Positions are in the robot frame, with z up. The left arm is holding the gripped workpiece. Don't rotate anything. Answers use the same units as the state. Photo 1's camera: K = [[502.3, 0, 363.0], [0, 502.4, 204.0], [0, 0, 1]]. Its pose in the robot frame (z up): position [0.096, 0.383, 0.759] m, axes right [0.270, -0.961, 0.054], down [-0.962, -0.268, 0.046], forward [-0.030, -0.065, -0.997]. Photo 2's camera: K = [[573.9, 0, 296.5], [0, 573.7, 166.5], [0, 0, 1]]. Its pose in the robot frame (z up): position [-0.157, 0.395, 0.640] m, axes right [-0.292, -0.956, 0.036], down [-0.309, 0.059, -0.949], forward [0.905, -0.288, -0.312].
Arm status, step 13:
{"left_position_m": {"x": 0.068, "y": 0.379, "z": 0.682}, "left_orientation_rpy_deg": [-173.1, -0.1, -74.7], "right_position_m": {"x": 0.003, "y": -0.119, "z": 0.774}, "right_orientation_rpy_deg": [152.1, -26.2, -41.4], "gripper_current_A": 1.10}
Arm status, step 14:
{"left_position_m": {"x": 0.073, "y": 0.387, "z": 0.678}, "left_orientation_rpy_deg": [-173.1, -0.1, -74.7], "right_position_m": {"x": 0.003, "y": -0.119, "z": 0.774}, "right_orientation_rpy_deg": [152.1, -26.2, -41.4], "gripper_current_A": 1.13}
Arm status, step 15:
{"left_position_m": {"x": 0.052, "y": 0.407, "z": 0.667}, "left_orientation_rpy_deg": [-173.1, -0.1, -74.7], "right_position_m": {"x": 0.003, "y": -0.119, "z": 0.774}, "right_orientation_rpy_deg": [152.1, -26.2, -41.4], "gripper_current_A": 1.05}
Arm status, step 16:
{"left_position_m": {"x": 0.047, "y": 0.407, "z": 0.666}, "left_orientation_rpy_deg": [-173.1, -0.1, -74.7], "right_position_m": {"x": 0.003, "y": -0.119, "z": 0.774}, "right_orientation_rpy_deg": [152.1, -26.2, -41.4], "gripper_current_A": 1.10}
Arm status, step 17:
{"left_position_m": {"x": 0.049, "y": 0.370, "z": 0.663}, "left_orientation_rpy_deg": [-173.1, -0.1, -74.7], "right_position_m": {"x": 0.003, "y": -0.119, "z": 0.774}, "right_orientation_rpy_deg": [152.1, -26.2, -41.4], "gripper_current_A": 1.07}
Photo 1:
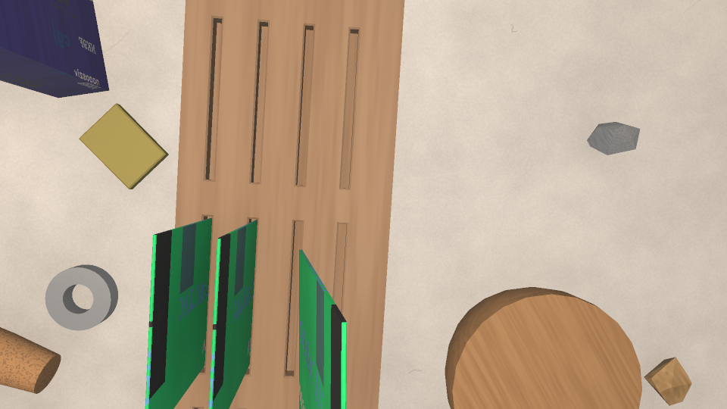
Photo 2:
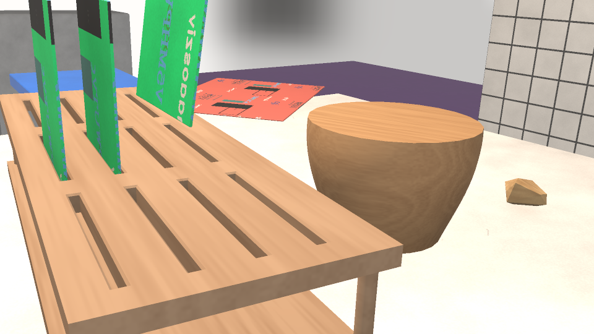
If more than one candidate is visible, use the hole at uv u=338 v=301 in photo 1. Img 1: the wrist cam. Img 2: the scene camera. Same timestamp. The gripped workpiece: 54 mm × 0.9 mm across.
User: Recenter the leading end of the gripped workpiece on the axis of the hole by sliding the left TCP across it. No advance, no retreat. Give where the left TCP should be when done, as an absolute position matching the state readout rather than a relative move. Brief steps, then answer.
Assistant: Now at {"x": 0.049, "y": 0.370, "z": 0.663}
Move by {"x": 0.009, "y": -0.010, "z": 0.000}
x: 0.049 + 0.009 = 0.058
y: 0.370 - 0.010 = 0.360
z: 0.663 + 0.000 = 0.663
=> {"x": 0.058, "y": 0.360, "z": 0.663}
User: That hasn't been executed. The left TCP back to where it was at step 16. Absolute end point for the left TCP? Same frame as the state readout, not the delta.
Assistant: {"x": 0.047, "y": 0.407, "z": 0.666}
